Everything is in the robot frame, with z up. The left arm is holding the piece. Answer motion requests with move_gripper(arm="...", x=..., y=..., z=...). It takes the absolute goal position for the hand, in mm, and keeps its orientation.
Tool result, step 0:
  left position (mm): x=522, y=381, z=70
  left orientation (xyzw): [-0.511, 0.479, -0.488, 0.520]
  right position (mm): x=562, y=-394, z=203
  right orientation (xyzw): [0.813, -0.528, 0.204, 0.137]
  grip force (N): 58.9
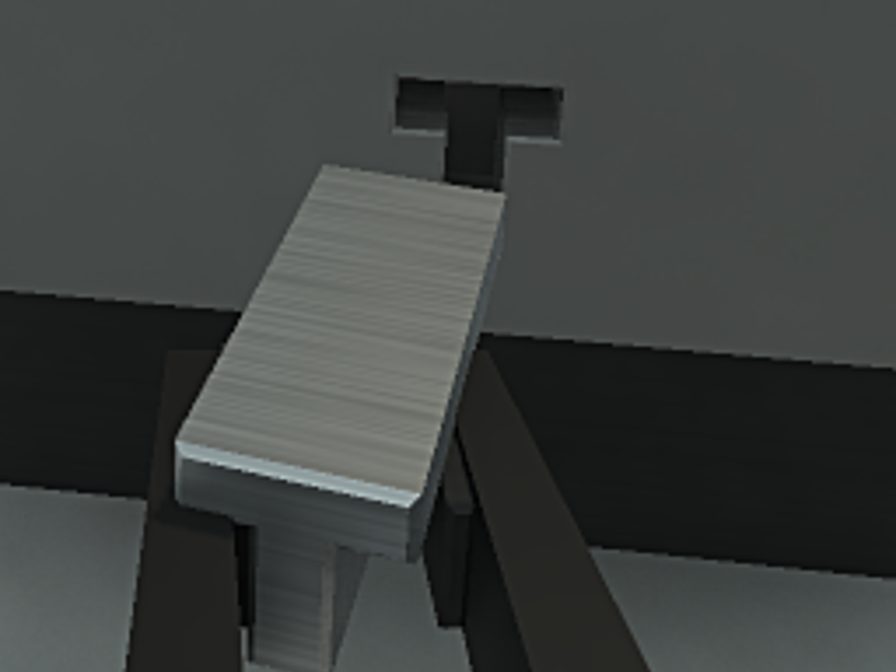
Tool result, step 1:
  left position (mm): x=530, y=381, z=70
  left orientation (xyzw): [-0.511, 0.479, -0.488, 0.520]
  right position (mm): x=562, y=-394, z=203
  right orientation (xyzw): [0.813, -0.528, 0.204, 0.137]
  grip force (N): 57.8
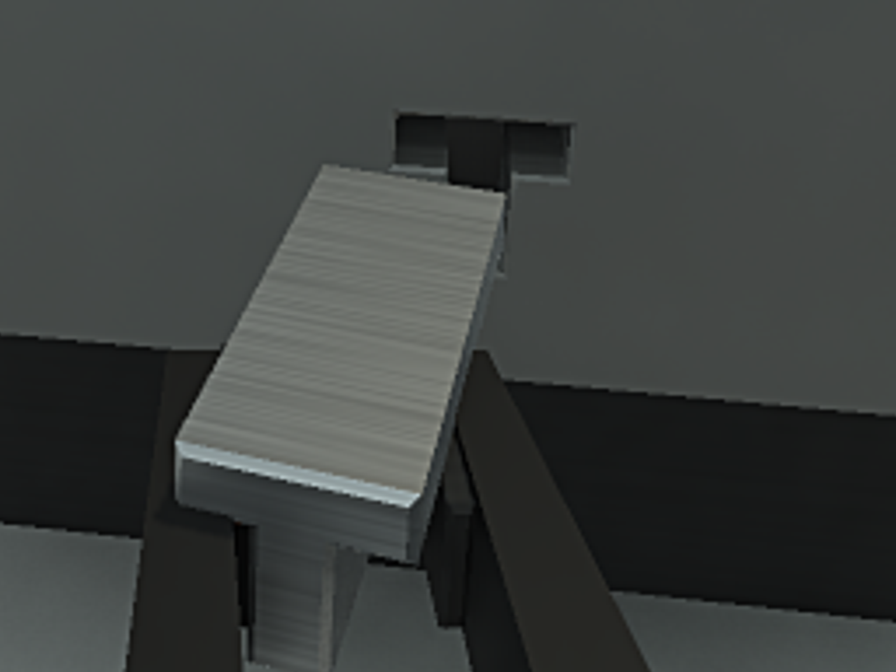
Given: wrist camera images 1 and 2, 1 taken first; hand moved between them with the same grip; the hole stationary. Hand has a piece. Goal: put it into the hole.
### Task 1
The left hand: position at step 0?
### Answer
x=522, y=381, z=70
